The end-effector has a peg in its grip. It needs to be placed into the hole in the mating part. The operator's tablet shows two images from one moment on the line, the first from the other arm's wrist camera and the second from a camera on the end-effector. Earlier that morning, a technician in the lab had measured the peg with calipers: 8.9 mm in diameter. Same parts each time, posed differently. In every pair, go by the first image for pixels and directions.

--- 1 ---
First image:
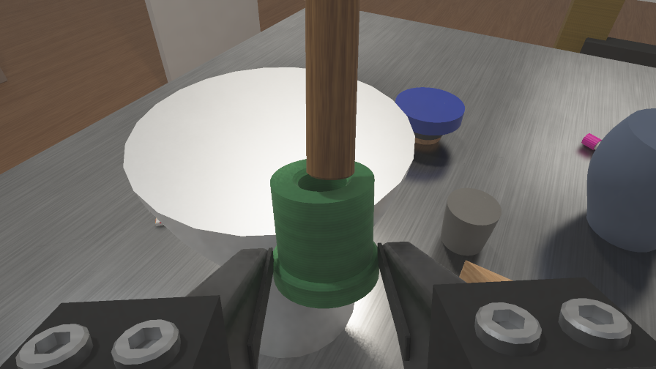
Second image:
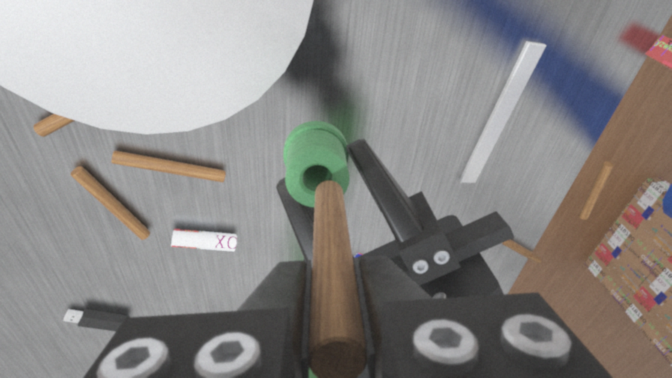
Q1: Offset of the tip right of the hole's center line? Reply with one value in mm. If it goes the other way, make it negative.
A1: 2

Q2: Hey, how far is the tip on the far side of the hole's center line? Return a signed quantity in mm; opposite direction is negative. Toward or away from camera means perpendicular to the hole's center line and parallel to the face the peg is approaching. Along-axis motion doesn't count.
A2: -5

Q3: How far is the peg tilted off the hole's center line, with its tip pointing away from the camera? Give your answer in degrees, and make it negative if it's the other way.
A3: -9

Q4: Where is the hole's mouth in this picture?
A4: (322, 177)

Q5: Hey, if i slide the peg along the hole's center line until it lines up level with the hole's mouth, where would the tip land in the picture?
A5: (330, 188)

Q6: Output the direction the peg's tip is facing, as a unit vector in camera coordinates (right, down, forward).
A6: [-0.01, 0.95, 0.31]

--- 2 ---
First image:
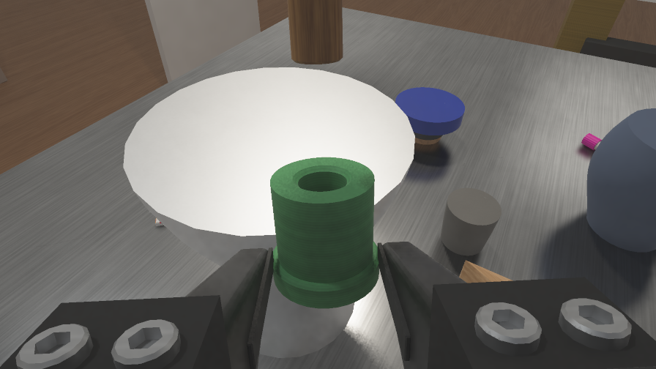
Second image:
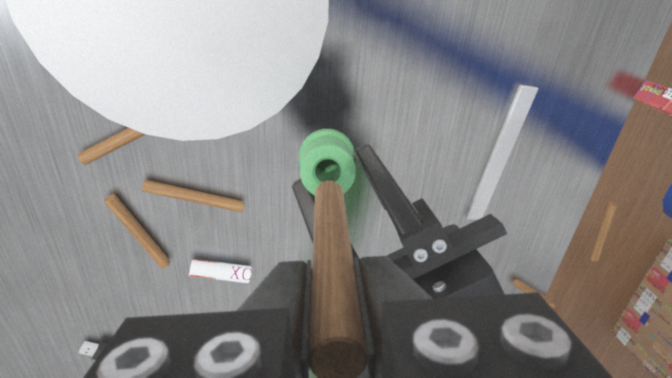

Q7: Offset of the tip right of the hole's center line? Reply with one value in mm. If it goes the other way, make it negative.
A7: 0

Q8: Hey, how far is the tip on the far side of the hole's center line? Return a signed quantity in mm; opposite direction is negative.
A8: 0

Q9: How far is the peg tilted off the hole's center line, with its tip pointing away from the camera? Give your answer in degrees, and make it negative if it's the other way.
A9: 0

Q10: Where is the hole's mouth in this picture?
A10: (322, 177)

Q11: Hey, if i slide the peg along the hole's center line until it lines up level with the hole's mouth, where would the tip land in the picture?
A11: (322, 177)

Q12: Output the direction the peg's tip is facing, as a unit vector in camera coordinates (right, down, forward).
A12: [0.03, 0.89, 0.45]

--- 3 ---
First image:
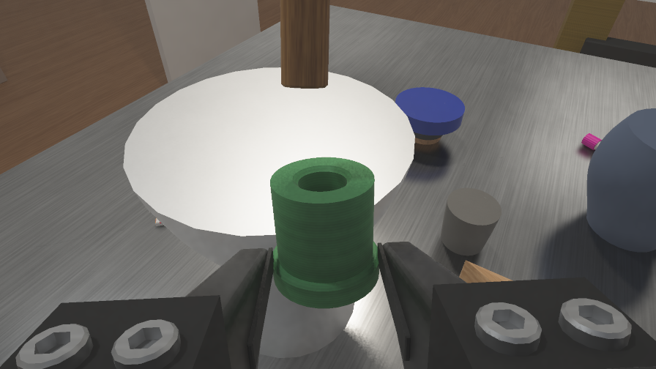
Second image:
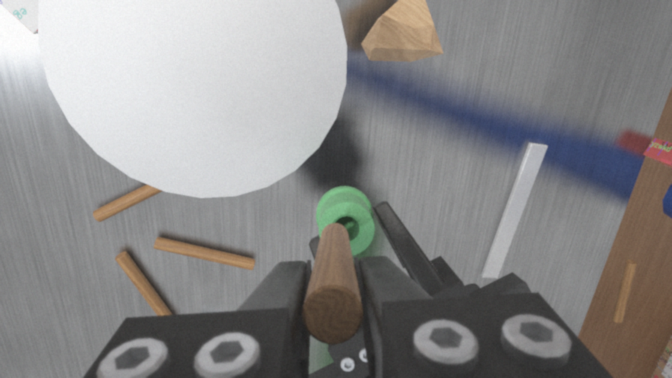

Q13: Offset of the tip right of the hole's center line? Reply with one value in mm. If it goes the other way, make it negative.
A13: -3

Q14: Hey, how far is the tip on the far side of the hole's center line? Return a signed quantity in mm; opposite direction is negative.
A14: 5

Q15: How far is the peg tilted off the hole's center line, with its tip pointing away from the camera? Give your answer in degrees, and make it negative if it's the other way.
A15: -9

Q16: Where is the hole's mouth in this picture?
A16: (322, 177)

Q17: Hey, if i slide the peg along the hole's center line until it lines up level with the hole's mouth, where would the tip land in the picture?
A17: (309, 167)

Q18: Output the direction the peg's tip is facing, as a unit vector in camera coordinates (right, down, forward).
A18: [-0.03, 0.95, 0.31]
